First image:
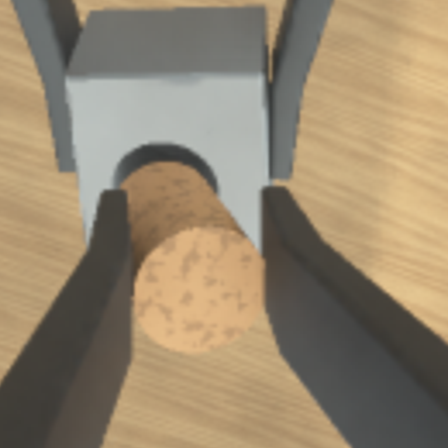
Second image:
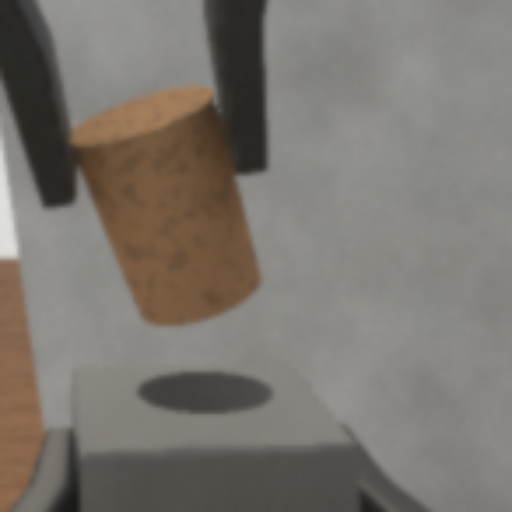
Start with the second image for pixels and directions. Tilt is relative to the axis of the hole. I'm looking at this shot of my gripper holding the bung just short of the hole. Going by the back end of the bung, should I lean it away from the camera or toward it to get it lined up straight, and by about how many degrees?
Away from the camera, 11°
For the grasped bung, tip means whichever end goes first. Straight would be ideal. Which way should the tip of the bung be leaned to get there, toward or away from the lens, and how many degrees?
Toward the lens, 11°
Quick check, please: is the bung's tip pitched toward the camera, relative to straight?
No
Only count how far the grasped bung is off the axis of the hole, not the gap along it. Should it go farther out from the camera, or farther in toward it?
Farther out from the camera, 7 mm.
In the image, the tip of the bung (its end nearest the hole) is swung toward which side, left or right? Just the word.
right
